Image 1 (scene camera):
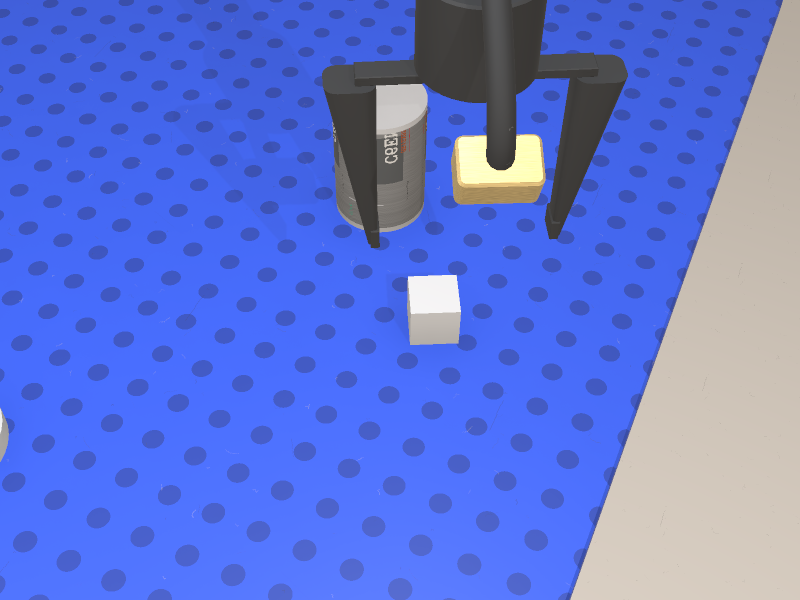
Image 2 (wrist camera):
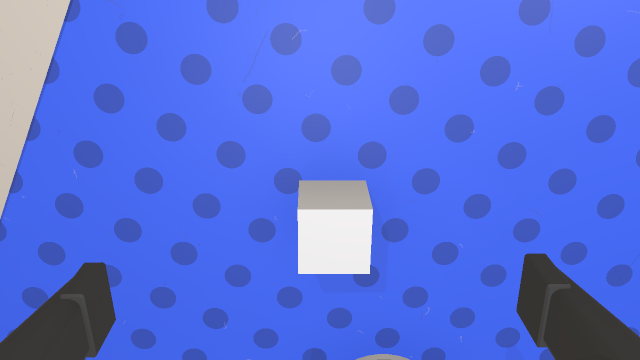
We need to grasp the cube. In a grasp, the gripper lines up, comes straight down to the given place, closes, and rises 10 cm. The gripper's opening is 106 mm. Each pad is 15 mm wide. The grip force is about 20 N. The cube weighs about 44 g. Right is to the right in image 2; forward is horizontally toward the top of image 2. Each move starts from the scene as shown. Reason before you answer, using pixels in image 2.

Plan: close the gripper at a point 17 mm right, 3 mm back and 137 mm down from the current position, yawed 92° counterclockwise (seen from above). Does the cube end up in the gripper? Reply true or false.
Open fingertips: (342, 27) and (350, 230)
Their height above the table: 16 mm
Way in: a finger hits the cube at (336, 251).
Answer: false

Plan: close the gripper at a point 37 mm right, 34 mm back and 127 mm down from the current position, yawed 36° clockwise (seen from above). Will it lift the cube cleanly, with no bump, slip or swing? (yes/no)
Open fingertips: (300, 144) and (465, 254)
Their height above the table: 26 mm
Way in: clear.
The fingers overlap it by 10 mm from their tips.
They only catch its edge, so the first finger pushes it aside.
Answer: no

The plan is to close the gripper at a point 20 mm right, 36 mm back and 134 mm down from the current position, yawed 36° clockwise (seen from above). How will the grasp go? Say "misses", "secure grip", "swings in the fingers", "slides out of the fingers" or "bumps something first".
Open fingertips: (266, 143) and (430, 250)
Their height above the table: 19 mm
Way in: clear.
The fingers overlap it by 17 mm from their tips.
They meet a corner or a slope.
That's too steep for friction to hold.
Answer: slides out of the fingers

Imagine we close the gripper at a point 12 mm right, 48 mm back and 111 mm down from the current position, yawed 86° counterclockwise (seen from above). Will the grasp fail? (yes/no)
Open fingertips: (331, 331) and (346, 138)
Their height above the table: 43 mm
Way in: clear.
Between the pads: nothing. They close 6 mm short of it.
Answer: yes

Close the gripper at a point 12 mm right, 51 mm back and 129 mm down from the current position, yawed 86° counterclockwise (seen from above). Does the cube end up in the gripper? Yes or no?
Open fingertips: (329, 314) and (343, 132)
Their height above the table: 25 mm
Way in: clear.
The fingers overlap it by 12 mm from their tips.
Width at the pads: 36 mm
Once gripped, the pads press on it head-on.
Weight: about 44 g
Center of mass: (333, 225), 1 mm horizontally from the middle of where it's gripped
The pads can hold that.
Answer: Yes

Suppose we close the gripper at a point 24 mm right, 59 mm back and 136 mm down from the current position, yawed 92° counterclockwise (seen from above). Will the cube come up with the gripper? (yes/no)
Open fingertips: (356, 144) and (361, 319)
Their height above the table: 18 mm
Way in: clear.
The fingers overlap it by 19 mm from their tips.
Width at the pads: 37 mm
Once gripped, the pads press on it head-on.
Weight: about 44 g
Center of mass: (333, 225), 15 mm horizontally from the middle of where it's gripped
The pads can hold that.
Answer: yes
